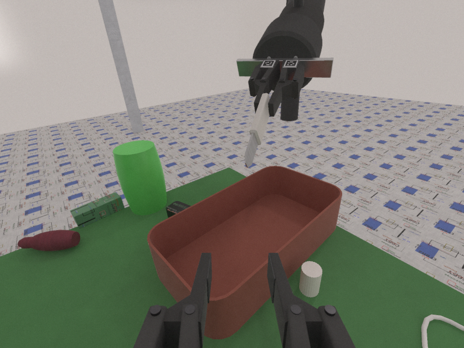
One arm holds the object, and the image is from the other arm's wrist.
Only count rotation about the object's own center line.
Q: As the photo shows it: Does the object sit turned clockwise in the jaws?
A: No
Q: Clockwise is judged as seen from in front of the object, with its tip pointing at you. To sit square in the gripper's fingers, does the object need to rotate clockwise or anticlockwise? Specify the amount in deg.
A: 9° clockwise
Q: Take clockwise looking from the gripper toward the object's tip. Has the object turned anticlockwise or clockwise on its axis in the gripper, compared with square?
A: Clockwise
